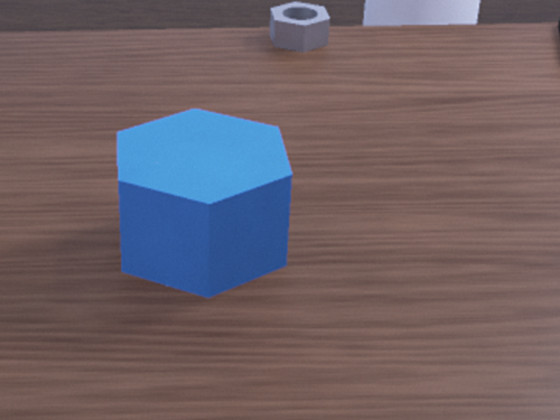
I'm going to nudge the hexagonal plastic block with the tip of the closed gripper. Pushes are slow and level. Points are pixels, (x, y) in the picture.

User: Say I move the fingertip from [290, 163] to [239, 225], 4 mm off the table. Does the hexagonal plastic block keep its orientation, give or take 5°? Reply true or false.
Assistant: false
